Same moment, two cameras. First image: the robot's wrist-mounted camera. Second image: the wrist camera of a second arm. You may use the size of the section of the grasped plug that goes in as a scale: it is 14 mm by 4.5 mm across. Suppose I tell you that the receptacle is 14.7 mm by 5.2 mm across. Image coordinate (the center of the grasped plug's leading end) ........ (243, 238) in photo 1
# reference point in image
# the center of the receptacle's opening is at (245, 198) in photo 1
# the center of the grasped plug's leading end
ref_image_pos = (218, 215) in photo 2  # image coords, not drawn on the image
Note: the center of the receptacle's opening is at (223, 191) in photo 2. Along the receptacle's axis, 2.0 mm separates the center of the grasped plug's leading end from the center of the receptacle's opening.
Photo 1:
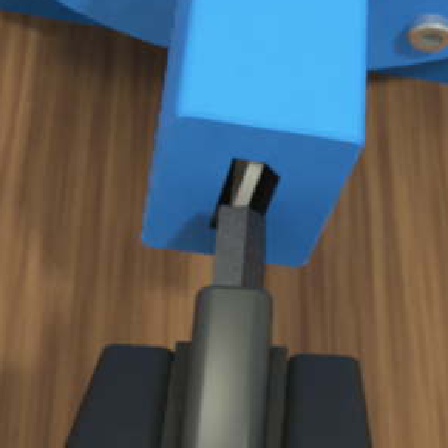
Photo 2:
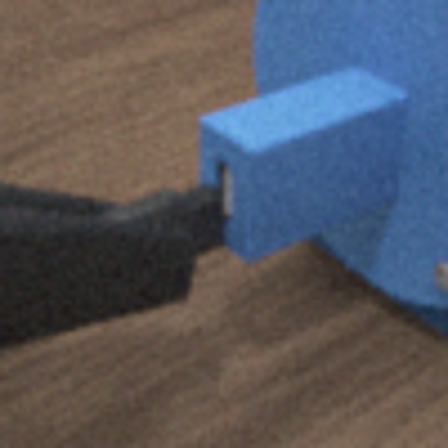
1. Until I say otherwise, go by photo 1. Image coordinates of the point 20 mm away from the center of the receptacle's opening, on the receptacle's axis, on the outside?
(226, 400)
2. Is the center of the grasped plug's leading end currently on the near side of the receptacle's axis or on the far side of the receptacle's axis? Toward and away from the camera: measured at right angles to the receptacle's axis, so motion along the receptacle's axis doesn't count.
far side
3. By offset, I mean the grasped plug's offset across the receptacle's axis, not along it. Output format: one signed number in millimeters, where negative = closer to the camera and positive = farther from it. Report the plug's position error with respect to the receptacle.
4.7
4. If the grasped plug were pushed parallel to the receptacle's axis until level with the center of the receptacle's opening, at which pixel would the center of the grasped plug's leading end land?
(245, 220)
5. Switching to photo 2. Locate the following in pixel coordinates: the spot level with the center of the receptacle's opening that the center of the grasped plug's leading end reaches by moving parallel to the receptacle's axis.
(225, 212)
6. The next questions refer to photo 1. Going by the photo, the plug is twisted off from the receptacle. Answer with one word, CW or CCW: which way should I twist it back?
CW
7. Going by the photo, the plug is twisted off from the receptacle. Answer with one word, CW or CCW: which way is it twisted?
CCW
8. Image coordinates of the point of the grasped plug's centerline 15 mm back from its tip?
(230, 387)
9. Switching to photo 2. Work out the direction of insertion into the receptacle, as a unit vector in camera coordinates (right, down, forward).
[0.76, -0.38, 0.53]
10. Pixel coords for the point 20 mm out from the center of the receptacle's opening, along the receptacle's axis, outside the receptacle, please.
(142, 223)
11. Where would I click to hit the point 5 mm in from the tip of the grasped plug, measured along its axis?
(198, 223)
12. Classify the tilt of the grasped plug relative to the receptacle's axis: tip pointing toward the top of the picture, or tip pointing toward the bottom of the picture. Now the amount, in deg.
0.0°
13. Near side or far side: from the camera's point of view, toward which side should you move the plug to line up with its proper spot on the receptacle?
Near side
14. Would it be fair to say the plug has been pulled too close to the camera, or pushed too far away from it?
pushed
